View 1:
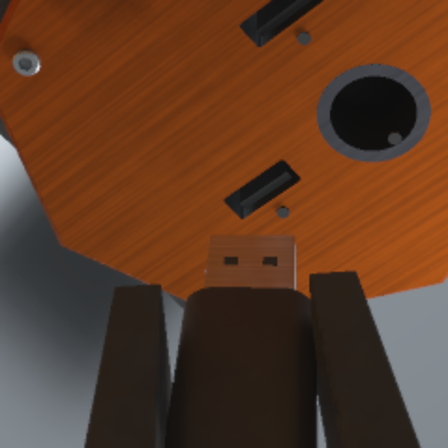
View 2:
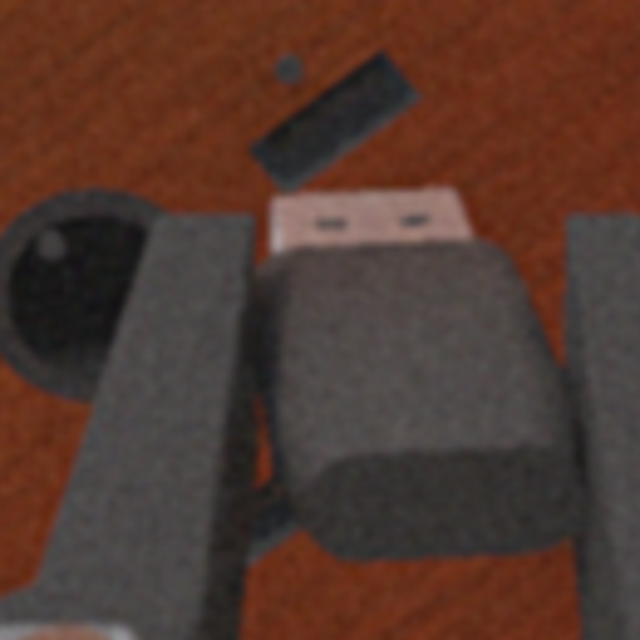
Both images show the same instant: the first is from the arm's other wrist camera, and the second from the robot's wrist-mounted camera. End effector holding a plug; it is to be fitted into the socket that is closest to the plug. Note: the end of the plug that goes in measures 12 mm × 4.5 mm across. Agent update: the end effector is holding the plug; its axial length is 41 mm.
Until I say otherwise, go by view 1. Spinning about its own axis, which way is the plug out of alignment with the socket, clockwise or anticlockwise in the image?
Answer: It's out clockwise.
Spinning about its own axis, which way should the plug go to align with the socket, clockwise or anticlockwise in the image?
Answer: It should go anticlockwise.
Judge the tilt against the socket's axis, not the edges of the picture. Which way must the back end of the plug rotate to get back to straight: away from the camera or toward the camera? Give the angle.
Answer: Toward the camera, 2°
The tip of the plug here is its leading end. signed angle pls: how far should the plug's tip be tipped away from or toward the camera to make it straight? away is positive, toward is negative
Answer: +2°
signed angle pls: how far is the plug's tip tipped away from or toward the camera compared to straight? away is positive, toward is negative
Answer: -2°
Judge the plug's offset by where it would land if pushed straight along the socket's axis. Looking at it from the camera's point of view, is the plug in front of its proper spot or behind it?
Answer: front
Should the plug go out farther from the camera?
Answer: Yes
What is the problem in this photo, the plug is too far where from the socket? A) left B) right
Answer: A
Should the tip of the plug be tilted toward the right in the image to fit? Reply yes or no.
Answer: no
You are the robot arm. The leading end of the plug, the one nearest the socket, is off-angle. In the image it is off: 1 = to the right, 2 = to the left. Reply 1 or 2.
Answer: 1
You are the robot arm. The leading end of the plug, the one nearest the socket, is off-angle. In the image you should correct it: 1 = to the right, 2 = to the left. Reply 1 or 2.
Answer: 2
